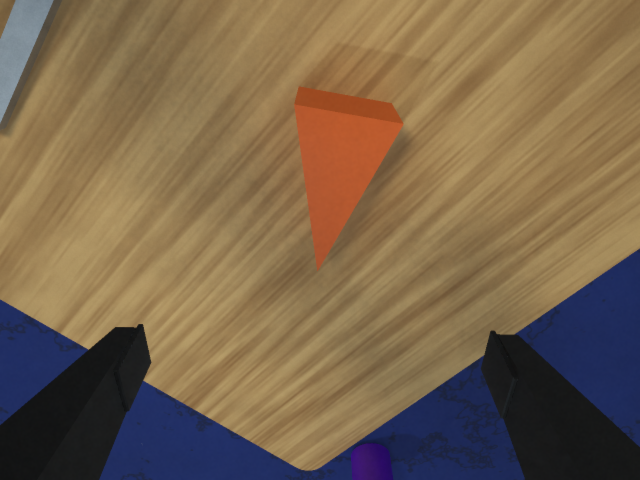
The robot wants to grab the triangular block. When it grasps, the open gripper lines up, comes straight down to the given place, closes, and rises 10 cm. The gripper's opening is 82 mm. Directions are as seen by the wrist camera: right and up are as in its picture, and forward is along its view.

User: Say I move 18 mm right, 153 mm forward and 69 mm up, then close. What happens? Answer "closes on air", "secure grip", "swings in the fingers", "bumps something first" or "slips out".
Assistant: secure grip
